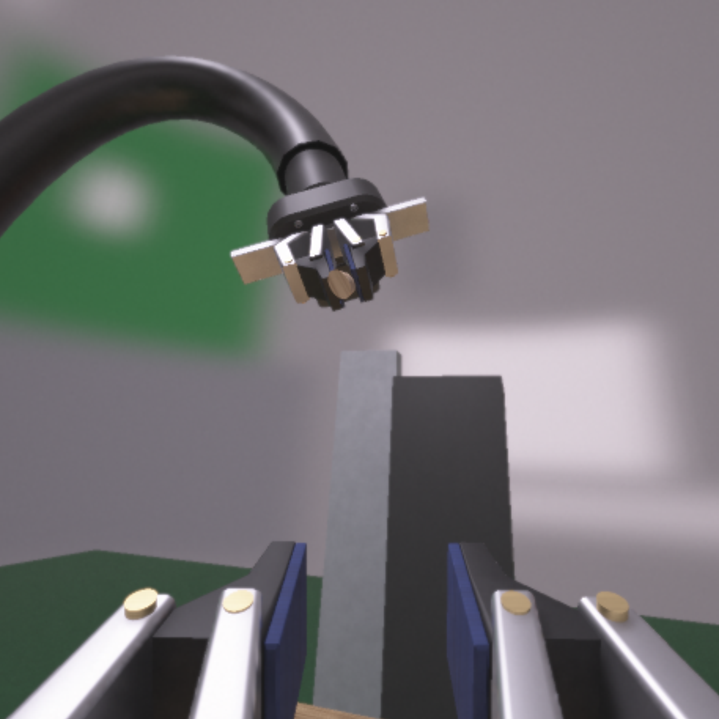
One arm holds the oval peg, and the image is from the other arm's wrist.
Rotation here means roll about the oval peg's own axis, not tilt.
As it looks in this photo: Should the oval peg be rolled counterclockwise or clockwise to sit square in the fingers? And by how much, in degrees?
Clockwise, 12 deg
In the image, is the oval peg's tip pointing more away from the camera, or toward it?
Toward
